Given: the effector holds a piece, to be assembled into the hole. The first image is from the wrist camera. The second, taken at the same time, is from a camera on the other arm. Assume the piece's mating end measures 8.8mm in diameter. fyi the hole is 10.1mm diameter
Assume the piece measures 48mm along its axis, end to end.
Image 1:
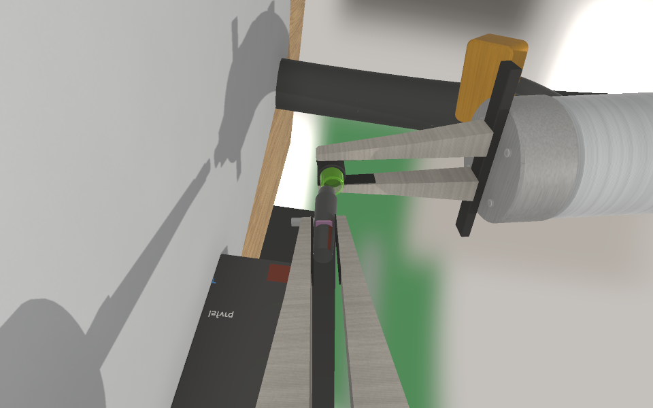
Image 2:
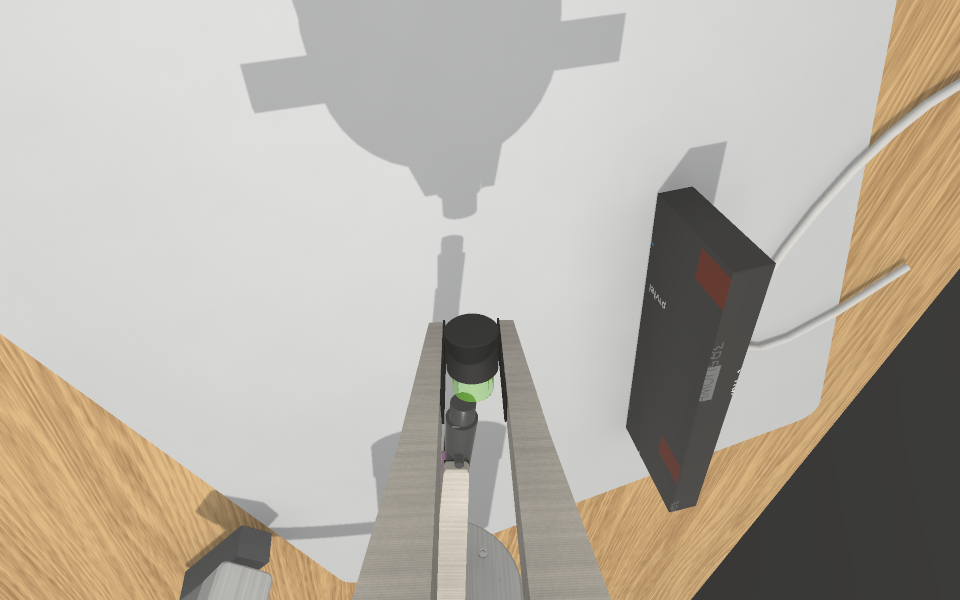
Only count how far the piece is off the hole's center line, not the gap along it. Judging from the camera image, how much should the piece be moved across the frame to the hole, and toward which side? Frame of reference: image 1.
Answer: 3.1 mm toward the right

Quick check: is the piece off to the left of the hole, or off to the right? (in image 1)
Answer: It's off to the left.

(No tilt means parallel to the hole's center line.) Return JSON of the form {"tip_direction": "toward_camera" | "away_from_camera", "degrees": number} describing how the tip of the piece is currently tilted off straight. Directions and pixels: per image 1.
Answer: {"tip_direction": "away_from_camera", "degrees": 6}

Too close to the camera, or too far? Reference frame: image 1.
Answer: Too close.

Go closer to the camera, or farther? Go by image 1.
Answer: Farther.

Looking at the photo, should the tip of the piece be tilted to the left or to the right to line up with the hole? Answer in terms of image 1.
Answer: To the left.

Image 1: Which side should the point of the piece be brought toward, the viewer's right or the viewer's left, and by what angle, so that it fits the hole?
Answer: The viewer's left, 4°
